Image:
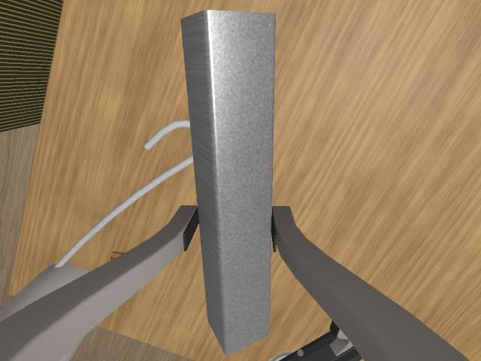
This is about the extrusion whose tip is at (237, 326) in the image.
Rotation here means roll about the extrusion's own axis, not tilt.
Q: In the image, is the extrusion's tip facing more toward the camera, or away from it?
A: Away
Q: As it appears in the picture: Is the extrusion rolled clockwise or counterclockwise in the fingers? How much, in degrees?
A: Counterclockwise, 30°
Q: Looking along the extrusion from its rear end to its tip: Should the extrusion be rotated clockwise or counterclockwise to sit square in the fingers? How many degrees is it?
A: Clockwise, 30°
